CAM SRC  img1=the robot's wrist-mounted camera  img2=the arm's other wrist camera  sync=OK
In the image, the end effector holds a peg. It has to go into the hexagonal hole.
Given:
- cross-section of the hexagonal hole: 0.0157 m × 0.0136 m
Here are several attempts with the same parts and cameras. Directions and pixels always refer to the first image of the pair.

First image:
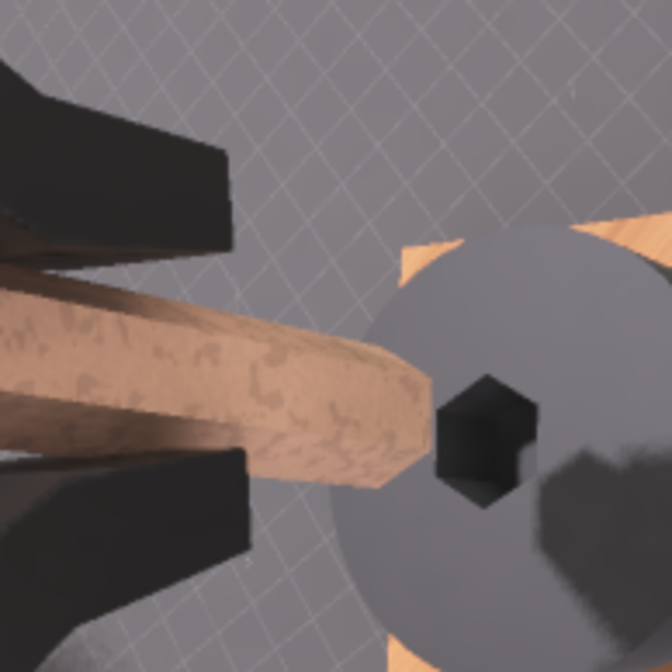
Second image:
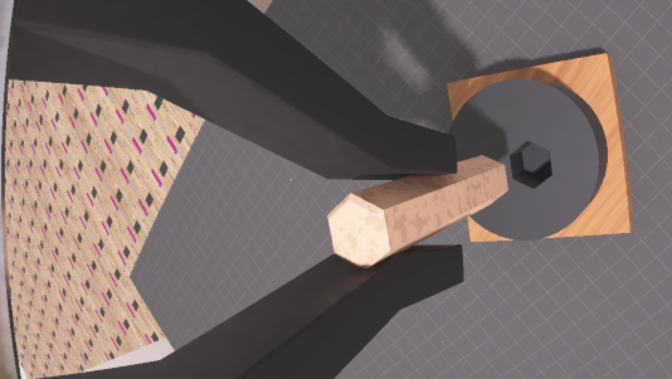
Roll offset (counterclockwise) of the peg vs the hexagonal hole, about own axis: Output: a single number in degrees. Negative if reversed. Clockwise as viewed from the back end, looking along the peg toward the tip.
0.8
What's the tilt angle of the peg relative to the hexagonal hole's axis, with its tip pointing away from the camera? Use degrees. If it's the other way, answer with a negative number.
0.0
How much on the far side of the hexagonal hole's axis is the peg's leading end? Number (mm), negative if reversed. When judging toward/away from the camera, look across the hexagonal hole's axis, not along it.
-4.6
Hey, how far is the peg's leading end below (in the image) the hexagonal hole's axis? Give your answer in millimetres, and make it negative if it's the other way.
-0.9
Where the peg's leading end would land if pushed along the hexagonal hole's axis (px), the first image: [520, 439]

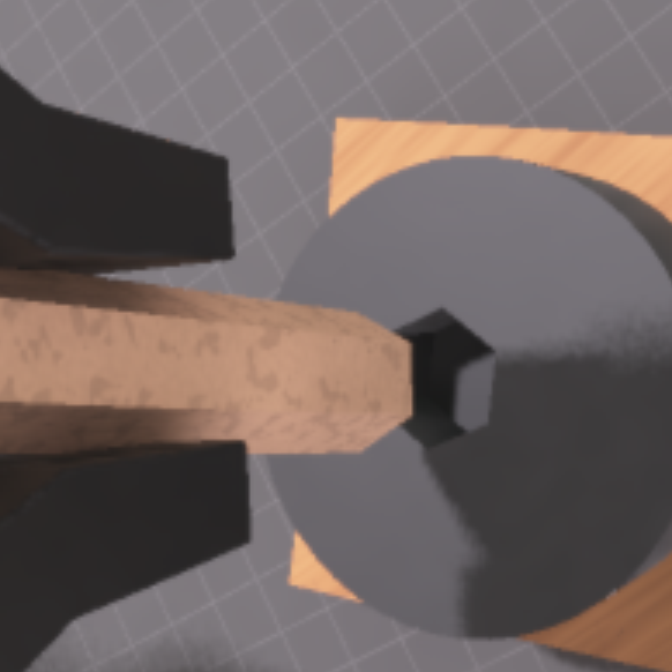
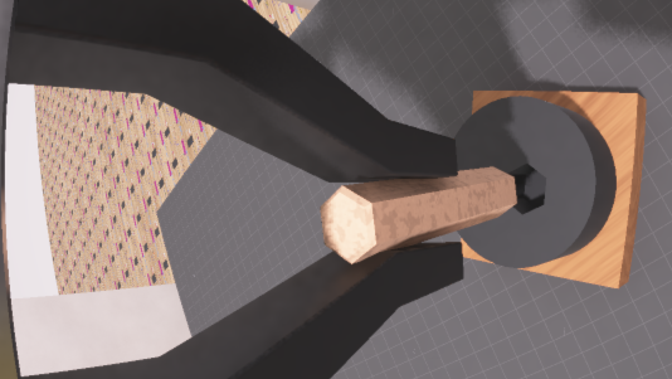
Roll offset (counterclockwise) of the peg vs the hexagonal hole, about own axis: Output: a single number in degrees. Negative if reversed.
10.6
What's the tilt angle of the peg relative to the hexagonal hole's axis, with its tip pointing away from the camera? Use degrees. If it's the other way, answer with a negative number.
-3.7
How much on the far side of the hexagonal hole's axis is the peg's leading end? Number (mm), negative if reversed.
-0.1
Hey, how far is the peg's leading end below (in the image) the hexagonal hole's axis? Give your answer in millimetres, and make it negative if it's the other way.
-0.5
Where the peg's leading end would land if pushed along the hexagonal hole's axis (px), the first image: [435, 373]

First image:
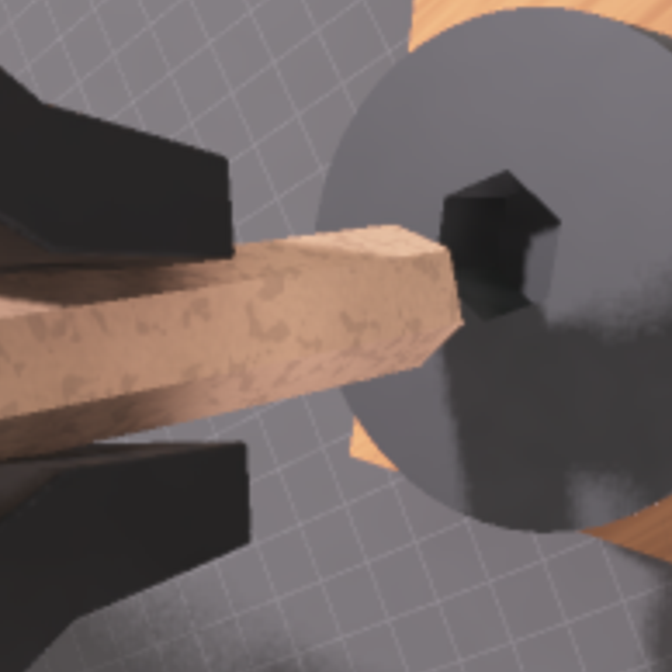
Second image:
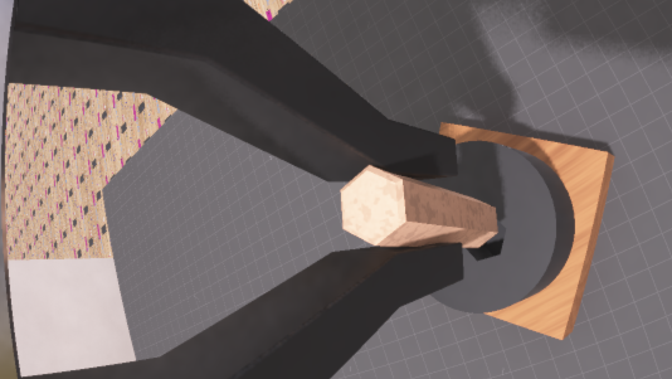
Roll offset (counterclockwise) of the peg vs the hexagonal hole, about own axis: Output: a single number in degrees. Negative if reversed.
20.9
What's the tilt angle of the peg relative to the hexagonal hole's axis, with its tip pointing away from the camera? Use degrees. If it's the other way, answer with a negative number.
-8.2
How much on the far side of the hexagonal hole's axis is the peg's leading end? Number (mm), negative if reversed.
3.3
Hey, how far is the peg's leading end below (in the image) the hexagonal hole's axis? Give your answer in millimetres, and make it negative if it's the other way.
4.0
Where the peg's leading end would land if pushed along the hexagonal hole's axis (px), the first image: [470, 288]
